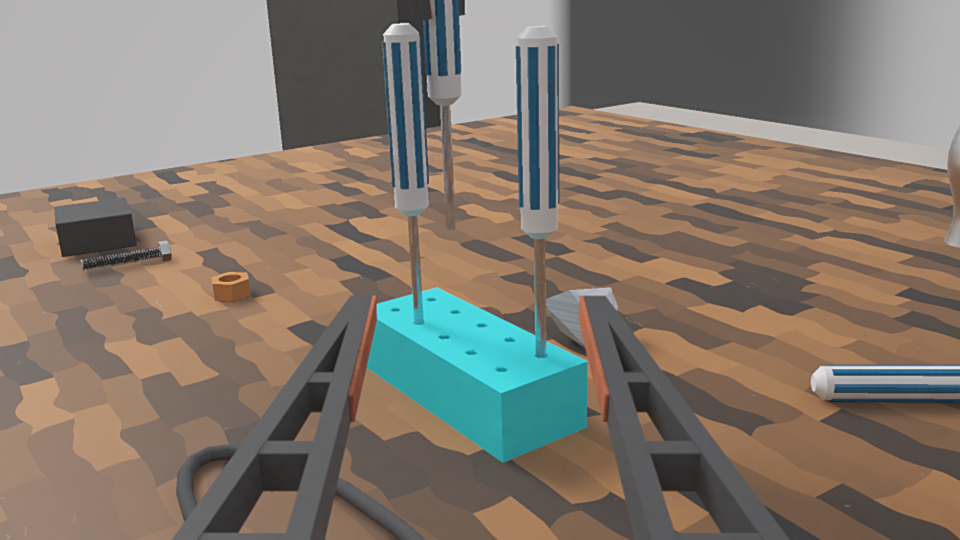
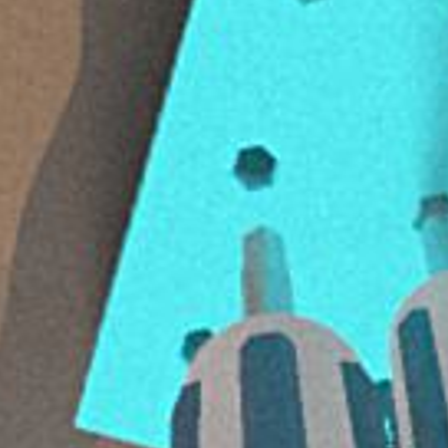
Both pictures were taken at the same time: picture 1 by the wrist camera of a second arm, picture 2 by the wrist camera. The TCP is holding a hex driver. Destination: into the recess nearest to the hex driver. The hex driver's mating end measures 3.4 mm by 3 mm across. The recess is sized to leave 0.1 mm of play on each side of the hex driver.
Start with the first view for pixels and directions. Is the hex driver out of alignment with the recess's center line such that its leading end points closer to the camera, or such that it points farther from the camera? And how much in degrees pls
2° farther
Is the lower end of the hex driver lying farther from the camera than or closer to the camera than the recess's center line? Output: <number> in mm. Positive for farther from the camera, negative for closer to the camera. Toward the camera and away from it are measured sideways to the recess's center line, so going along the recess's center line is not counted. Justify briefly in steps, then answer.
Leading end at (451, 229), recess at (455, 311)
Gap along the axis ≈ 31.2 mm
Pushed straight in, it lands at (454, 312)
Its miss has a component of 0.7 px closer to the camera
Scale that way ≈ 1.04 px/mm
Offset = 0.7 / 1.04 = 0.7 mm
Answer: -0.7
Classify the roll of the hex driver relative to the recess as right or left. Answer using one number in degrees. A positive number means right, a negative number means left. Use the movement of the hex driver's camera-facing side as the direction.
16
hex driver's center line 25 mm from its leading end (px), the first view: (447, 159)
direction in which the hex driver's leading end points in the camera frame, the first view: [0.03, 0.93, 0.36]
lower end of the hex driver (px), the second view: (262, 247)
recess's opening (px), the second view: (255, 166)
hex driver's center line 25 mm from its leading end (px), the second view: (269, 324)
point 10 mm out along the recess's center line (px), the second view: (254, 190)
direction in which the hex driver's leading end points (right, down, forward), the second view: [-0.02, -0.24, 0.97]
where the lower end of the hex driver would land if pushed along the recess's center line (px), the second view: (264, 164)
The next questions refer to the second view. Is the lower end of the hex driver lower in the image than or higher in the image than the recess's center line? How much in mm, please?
0.2 mm higher
